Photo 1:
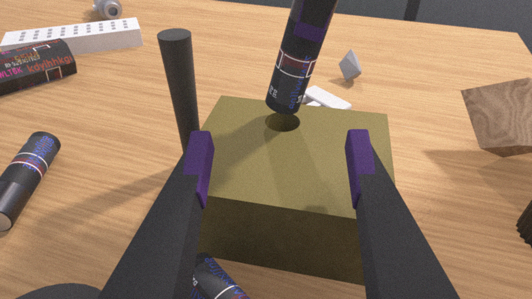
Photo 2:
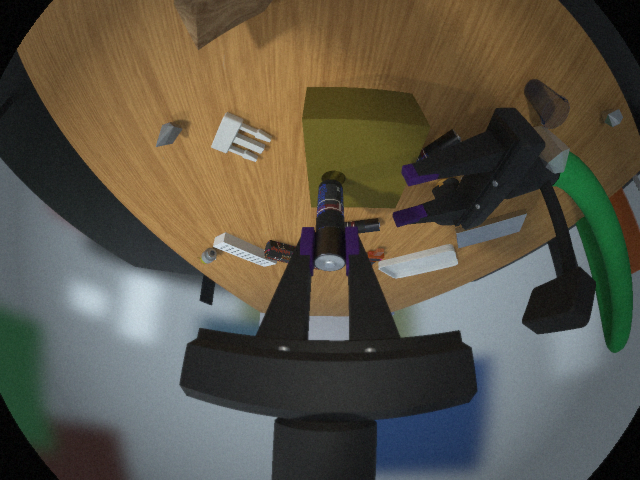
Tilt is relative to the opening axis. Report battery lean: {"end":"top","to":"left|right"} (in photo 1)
{"end":"top","to":"right"}
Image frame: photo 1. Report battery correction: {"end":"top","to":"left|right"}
{"end":"top","to":"left"}
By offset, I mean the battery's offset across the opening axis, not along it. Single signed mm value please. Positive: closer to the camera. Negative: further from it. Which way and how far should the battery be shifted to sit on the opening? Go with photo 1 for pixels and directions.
2.4
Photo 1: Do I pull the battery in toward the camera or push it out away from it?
Pull it in toward the camera, 2.4 mm.
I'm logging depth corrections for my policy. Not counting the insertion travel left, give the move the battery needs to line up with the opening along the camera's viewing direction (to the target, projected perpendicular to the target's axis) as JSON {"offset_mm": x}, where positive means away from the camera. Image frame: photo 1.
{"offset_mm": -2.4}
